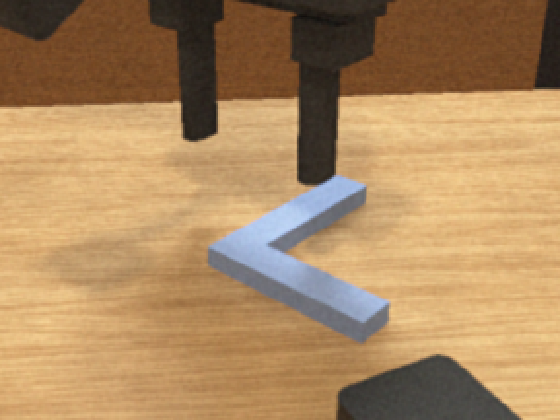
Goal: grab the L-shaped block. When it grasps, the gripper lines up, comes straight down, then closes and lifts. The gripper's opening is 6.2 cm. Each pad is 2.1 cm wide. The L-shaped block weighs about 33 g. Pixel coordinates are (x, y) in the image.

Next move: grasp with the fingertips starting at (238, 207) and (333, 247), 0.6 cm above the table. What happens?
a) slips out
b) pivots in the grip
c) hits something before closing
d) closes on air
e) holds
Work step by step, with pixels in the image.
Way in: clear.
The fingers overlap it by 0.5 cm from their tips.
Width at the pads: 1.9 cm
Once gripped, the pads press on it head-on.
Weight: about 33 g
Center of mass: (299, 248), 2.1 cm horizontally from the middle of where it's gripped
The pads can hold that.
Answer: e
